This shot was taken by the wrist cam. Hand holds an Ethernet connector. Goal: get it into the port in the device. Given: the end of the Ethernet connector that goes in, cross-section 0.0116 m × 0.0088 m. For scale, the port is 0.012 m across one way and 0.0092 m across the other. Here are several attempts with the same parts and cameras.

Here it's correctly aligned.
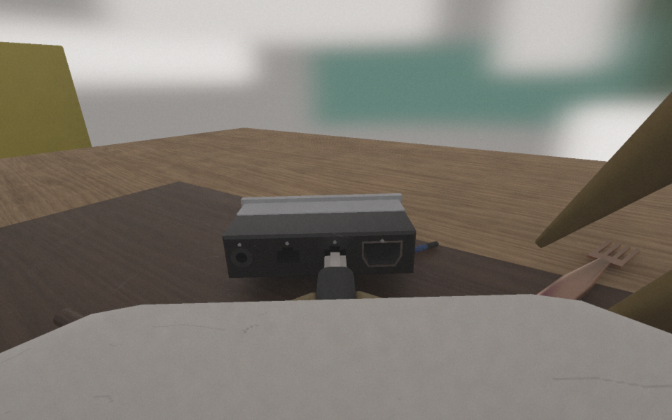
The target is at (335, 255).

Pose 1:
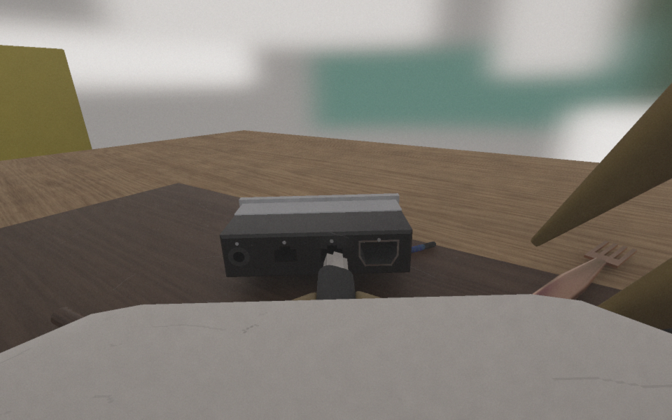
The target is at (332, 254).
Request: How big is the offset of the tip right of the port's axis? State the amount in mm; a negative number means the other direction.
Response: 1.8

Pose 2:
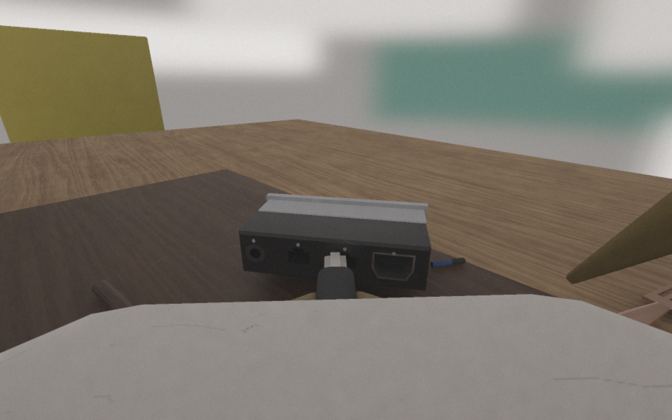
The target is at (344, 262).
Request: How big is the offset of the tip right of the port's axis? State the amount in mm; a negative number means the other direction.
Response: -5.2

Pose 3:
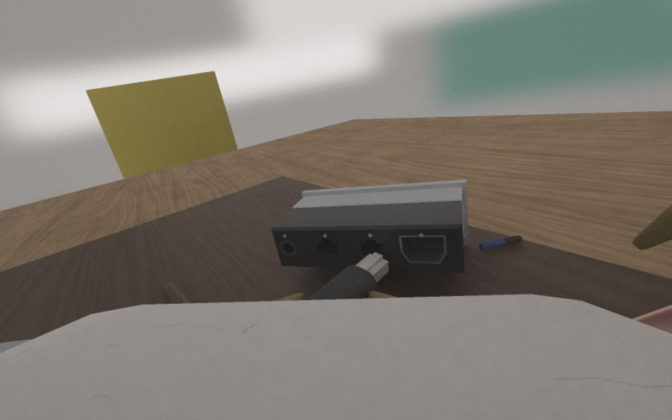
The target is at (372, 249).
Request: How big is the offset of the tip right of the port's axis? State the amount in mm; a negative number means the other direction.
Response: 6.0

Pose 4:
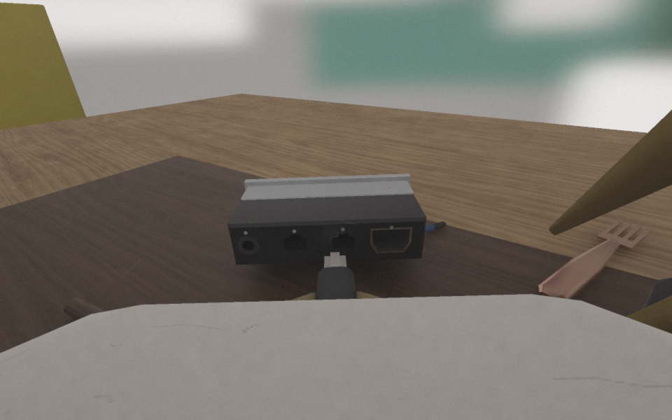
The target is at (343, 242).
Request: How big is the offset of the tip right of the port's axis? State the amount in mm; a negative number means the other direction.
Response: -4.9

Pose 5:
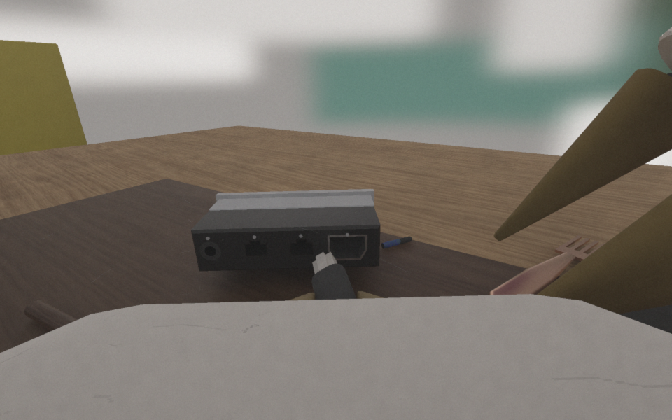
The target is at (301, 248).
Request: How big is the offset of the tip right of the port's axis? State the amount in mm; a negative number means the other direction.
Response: 13.5
